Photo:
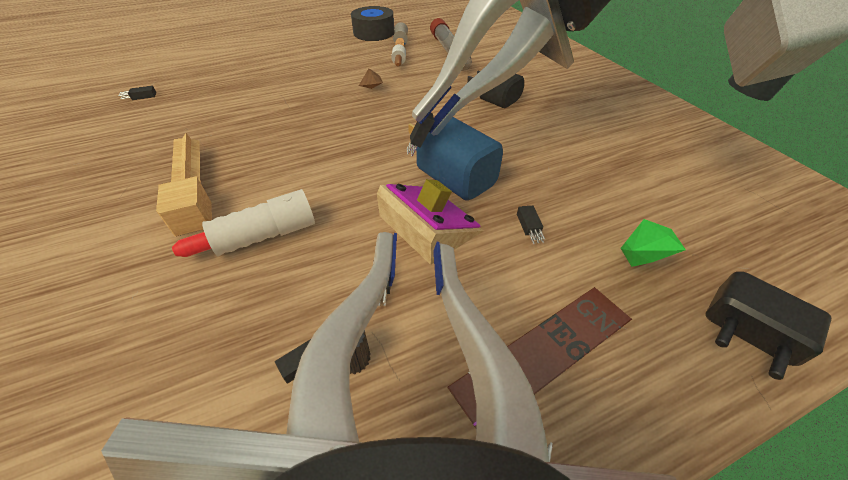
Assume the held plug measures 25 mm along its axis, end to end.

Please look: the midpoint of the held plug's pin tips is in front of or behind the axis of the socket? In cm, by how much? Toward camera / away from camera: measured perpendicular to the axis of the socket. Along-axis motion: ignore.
2.73 cm behind

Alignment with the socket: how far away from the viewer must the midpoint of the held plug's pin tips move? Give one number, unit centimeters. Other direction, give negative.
-2.73

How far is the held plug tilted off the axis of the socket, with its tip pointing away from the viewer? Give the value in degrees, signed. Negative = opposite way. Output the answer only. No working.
13

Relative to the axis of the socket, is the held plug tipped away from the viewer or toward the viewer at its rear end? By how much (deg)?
13° toward

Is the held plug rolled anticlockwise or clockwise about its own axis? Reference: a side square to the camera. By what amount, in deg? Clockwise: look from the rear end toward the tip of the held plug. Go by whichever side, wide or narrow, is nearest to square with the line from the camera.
Hard to tell from this view: probably between 3° clockwise and 41° anticlockwise. I'd look again from closer, or from another side.

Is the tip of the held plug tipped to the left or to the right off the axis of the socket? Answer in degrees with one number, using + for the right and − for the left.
-5

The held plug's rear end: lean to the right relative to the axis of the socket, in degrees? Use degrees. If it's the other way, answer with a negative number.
5

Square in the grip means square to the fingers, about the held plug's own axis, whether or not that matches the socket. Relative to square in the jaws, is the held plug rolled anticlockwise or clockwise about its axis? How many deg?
Unclear from this view: somewhere between 54° clockwise and 10° clockwise. A closer look or another angle would help.

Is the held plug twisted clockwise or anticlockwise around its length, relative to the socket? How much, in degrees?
Can't tell exactly from this view: somewhere between 49° clockwise and 5° clockwise. A closer look or another angle would help.

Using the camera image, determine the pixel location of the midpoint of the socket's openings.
(439, 185)

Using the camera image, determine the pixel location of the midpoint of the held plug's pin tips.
(409, 152)

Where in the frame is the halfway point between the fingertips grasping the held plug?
(423, 126)

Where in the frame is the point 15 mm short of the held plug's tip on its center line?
(420, 130)

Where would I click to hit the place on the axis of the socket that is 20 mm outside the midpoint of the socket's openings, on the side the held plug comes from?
(456, 149)

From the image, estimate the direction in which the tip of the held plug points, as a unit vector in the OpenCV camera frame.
[-0.44, 0.66, 0.61]

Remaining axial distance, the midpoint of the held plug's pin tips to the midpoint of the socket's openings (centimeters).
0.22 cm

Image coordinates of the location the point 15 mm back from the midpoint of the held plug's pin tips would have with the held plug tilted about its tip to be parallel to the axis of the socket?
(419, 128)

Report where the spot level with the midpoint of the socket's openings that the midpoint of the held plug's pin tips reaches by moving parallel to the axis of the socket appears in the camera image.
(407, 156)
